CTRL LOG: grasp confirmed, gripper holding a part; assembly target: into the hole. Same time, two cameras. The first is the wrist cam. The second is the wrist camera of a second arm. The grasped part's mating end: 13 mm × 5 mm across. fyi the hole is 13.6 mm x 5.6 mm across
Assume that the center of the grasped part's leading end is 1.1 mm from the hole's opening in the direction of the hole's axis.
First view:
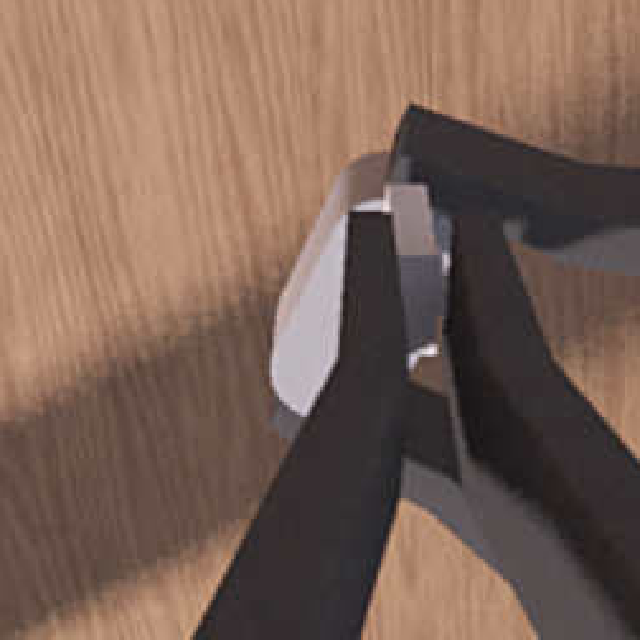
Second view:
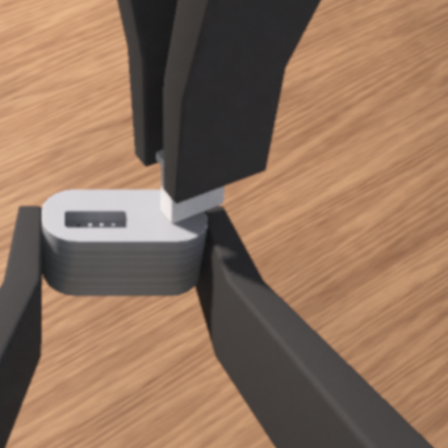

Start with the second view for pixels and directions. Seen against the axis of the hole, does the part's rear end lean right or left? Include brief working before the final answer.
Leading end at (192, 206)
10 mm back along its center line: (193, 172)
If it were straight, that would be at (197, 169)
The difference has a component of 4.2 px left
At about 4.88 px/mm, that's 4.2 / 4.88 = 0.9 mm
Its rear end leans asin(0.9 / 10) = 5° that way, so its leading end points right
Answer: Left

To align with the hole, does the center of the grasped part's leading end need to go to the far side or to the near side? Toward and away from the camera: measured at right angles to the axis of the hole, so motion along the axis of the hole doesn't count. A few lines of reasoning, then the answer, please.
The second view: leading end at (192, 206), hole at (96, 219)
The first view: leading end at (403, 226), hole at (359, 358)
Let g be the gap along the axis, d the offset away from the second view's camera, and s the offset to the right in the second view
s ≈ 20.2 mm
In the second view it looks 3.9 mm out along the axis: 0.77 g + 0.64 d - 0.06 s = 3.9
In the first view it looks -16.8 mm out along the axis: 0.53 g - 0.47 d - 0.71 s = -16.8
Solving: g = 1.2 mm, d = 6.6 mm
Answer: Near side

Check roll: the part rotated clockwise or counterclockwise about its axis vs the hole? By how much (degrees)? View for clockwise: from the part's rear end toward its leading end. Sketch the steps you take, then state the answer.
Across its leading end, its midline runs from (166, 217) to (217, 196)
Matched to the hole, that would run from (162, 209) to (222, 204)
So it's rolled about 22° counterclockwise
Answer: 22° counterclockwise

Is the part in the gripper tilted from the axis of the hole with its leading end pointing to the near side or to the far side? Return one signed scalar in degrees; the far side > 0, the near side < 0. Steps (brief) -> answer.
If it were straight, the part would be seen about 52° from end-on
It's seen about 45° from end-on
Its rear end leans 52 - 45 = 7° to the near side, so its leading end points to the far side
Answer: 7

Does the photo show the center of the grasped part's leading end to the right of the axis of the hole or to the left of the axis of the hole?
Right
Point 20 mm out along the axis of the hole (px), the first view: (359, 447)
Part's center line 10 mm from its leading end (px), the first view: (410, 272)
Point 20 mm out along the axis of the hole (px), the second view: (100, 141)
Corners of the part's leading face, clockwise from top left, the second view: (160, 209), (211, 190), (224, 203), (172, 224)
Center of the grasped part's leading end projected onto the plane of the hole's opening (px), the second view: (191, 210)
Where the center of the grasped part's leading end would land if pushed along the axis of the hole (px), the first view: (403, 222)

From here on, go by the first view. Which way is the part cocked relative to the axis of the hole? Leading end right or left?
Left

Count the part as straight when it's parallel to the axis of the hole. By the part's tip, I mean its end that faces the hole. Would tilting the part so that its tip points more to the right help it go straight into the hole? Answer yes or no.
yes
